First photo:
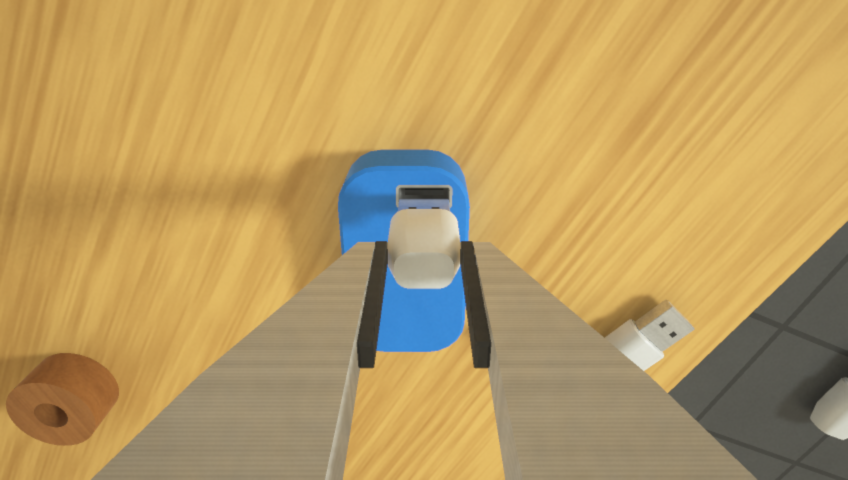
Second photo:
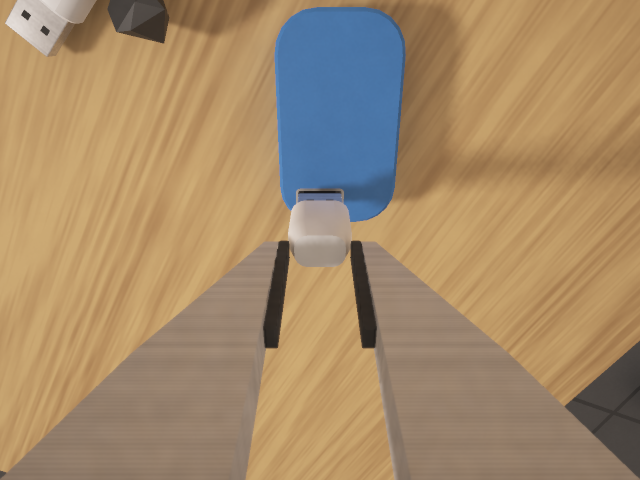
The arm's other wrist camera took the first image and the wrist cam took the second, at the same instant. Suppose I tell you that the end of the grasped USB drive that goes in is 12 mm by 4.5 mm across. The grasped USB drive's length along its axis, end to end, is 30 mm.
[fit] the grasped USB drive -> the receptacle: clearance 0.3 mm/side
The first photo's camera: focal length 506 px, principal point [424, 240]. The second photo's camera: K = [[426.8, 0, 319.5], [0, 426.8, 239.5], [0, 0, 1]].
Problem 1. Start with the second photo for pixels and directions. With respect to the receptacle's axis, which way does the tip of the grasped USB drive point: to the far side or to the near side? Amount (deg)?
0.0 degrees
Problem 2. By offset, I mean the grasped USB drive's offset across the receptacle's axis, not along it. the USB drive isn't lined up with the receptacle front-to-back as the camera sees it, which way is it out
forward, toward the camera
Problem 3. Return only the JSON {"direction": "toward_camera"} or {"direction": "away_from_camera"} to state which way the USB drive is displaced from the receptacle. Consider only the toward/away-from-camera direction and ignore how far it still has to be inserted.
{"direction": "toward_camera"}
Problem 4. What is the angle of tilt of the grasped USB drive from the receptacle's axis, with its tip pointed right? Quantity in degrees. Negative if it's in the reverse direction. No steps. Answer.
0.2
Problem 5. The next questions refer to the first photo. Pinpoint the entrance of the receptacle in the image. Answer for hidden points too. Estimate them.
[424, 197]
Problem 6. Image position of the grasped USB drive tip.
[423, 207]
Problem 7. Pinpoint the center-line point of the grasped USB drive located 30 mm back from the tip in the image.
[423, 270]
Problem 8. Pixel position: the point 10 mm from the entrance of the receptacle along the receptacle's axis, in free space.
[423, 213]
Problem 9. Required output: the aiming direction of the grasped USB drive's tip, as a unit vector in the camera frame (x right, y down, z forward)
[0.00, -0.45, 0.89]
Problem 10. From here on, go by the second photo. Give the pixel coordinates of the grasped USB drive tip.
[319, 200]
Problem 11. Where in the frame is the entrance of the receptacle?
[319, 199]
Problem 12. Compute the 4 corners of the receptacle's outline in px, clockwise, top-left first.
[298, 190], [341, 190], [341, 207], [298, 207]
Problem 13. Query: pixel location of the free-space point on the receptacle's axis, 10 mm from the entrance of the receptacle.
[320, 212]
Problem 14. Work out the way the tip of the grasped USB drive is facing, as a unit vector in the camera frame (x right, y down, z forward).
[0.00, -0.45, 0.89]
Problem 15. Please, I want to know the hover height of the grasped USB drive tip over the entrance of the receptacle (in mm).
4.2 mm
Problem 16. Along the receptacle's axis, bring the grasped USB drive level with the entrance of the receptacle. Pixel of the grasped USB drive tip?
[319, 195]
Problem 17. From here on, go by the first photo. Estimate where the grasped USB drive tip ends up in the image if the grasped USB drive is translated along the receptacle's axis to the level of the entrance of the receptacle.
[424, 201]
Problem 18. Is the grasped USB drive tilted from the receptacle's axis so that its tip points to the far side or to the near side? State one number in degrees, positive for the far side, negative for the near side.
0.0
